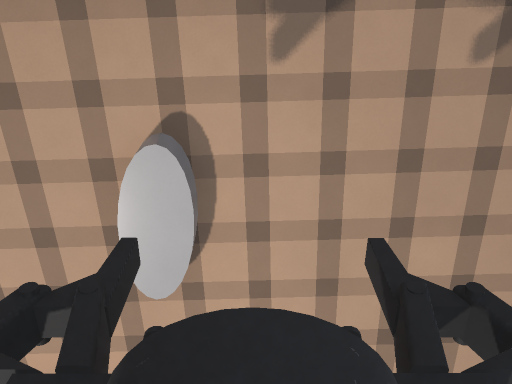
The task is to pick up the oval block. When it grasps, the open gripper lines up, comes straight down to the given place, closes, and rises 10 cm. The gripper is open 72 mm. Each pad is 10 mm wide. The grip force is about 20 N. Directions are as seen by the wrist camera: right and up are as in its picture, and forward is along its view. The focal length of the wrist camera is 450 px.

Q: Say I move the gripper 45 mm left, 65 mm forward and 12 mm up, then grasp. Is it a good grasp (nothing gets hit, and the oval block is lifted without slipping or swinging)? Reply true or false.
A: true
